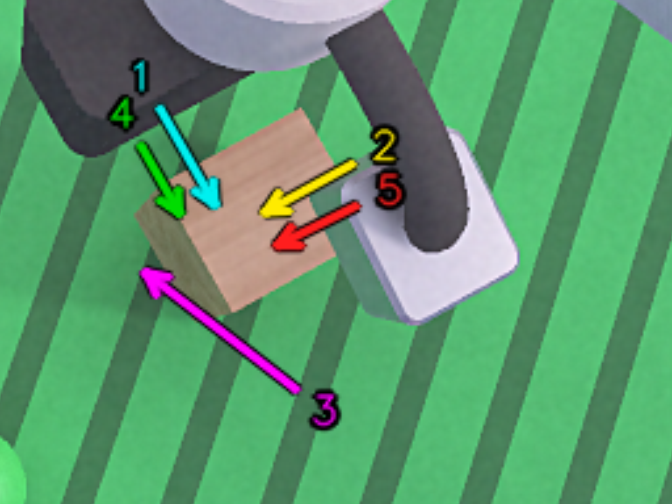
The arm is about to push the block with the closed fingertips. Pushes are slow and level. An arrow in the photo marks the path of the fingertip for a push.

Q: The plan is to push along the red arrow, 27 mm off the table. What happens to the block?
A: It slides, and turns clockwise by about 15° (seen from above).
